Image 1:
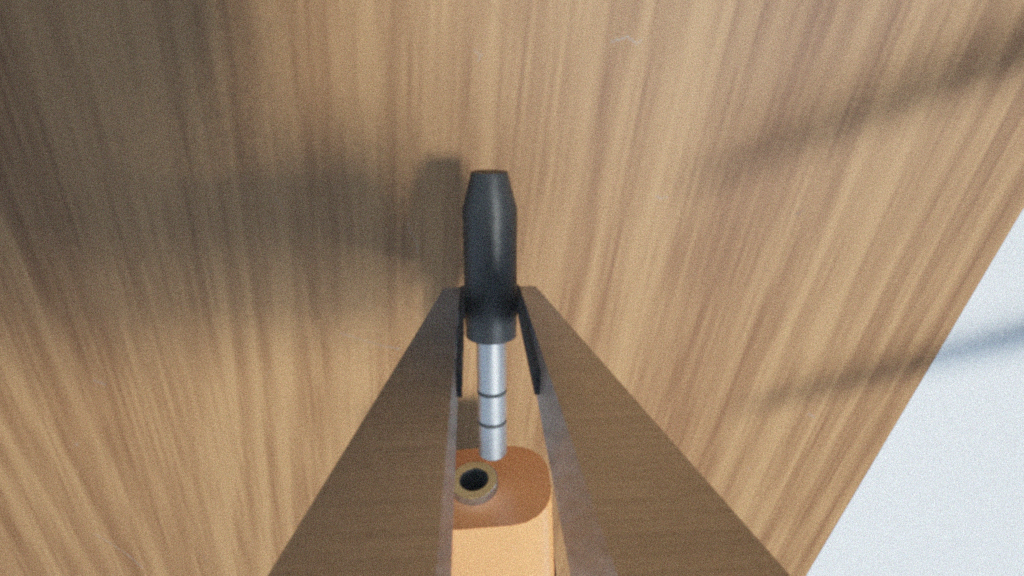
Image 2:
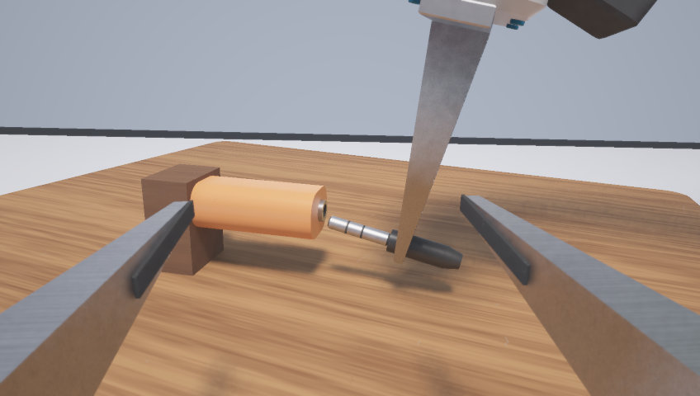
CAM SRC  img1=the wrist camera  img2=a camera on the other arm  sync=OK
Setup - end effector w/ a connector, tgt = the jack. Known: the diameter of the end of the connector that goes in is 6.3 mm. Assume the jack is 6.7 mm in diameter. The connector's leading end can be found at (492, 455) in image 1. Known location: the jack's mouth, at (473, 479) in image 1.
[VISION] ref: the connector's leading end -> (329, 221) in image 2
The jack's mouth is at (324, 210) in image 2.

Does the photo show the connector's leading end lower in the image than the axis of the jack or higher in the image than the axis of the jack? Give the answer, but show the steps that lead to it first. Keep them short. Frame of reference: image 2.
Tip at (329, 221), jack at (324, 210)
Gap along the axis ≈ 3.4 mm
Pushed straight in, it lands at (322, 220)
Its miss has a component of 10.2 px toward the bottom of the picture
Scale that way ≈ 2.08 px/mm
Offset = 10.2 / 2.08 = 4.9 mm
So: Lower

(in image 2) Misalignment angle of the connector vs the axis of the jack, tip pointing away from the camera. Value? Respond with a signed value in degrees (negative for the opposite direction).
0

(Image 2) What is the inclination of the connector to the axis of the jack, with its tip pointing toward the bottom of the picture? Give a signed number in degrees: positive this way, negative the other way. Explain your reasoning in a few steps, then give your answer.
Tip at (329, 221)
50 mm back along its center line: (431, 252)
If it were straight, that would be at (435, 232)
The difference has a component of 20.6 px toward the bottom of the picture
At about 2.19 px/mm, that's 20.6 / 2.19 = 9.4 mm
Its tail end leans asin(9.4 / 50) = 11° that way, so its tip points toward the top of the picture
So: -11

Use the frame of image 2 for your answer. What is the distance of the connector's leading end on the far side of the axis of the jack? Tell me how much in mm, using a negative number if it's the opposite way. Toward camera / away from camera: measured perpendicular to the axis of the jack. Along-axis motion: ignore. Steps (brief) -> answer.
Image 2: tip at (329, 221), jack at (324, 210)
Image 1: tip at (492, 455), jack at (473, 479)
Let g be the gap along the axis, d the offset away from image 2's camera, and s the offset downward in image 2
s ≈ 4.9 mm
In image 2 it looks 2.6 mm out along the axis: 0.97 g + 0.23 d = 2.6
In image 1 it looks 4.9 mm across the axis (right is positive): -0.9 d + 0.44 s = 4.9
Solving: g = 3.4 mm, d = -3.0 mm
So: -3.0

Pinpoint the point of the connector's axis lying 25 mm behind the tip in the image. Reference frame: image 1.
(491, 355)

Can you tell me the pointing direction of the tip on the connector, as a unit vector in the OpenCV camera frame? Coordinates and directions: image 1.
[0.00, 0.94, 0.34]

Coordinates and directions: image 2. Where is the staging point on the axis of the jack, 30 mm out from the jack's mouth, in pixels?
(386, 217)

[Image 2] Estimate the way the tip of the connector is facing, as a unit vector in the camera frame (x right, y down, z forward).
[-0.94, -0.28, 0.18]

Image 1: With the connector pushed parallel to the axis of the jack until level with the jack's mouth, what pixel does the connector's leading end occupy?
(493, 465)
